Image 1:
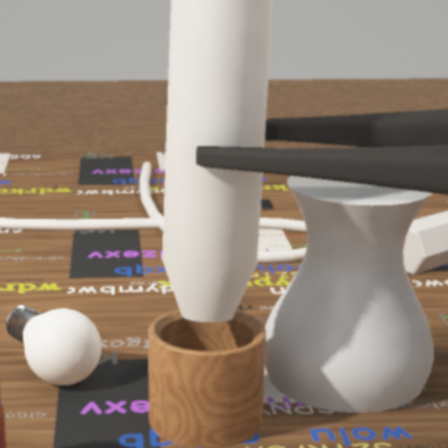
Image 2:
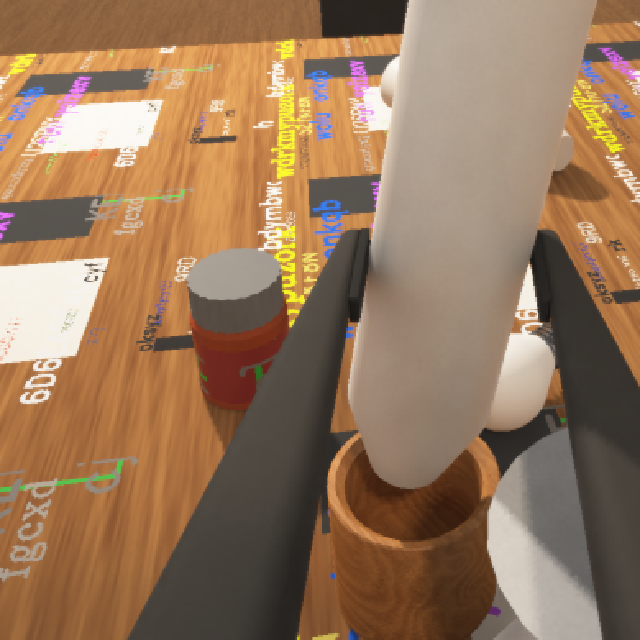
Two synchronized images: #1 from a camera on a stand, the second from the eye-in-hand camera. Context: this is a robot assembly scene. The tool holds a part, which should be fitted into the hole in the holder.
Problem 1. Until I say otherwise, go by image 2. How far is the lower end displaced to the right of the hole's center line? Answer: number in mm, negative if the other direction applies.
-1.6
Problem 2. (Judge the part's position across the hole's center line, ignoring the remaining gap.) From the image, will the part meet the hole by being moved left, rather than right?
No
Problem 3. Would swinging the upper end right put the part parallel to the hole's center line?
No
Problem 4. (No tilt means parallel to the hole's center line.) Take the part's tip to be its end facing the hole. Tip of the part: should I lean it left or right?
Right.
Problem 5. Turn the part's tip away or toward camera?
toward
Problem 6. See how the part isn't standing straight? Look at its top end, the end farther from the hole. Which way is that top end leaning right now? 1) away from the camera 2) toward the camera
2
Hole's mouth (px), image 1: (207, 328)
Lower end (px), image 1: (207, 316)
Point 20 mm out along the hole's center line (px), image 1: (208, 274)
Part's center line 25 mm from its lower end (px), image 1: (210, 242)
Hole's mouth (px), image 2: (413, 475)
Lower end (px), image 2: (406, 458)
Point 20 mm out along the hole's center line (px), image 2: (412, 409)
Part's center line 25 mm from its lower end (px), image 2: (423, 375)
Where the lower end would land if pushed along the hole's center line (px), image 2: (407, 475)
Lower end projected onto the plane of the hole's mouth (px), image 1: (206, 330)
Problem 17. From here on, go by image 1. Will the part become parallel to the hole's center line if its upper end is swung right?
No
